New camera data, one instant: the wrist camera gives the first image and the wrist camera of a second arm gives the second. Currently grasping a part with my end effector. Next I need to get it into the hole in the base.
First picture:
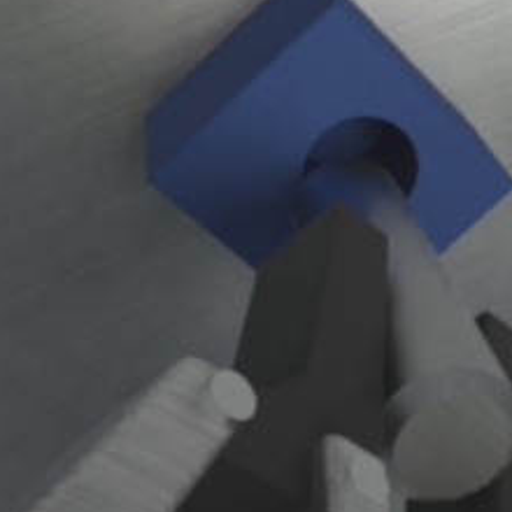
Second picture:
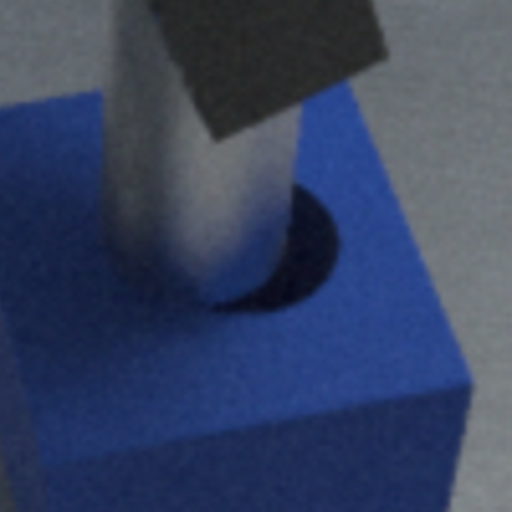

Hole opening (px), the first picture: (361,171)
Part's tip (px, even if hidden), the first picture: (344,203)
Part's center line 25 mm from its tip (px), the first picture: (379,281)
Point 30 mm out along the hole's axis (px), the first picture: (404,265)
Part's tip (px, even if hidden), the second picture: (191,249)
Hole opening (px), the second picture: (241,240)
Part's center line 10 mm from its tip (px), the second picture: (197,169)
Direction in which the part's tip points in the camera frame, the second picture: [-0.03, 0.60, 0.80]
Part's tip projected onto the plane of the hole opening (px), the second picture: (191,260)
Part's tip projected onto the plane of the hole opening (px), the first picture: (343,199)
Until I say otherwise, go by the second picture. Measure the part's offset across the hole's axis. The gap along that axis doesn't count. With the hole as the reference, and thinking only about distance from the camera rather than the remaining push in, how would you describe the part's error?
Closer to the camera than the target
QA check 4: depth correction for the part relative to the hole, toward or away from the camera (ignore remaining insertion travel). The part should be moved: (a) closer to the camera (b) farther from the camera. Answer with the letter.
b
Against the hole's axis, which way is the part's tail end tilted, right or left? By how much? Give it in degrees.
1° right
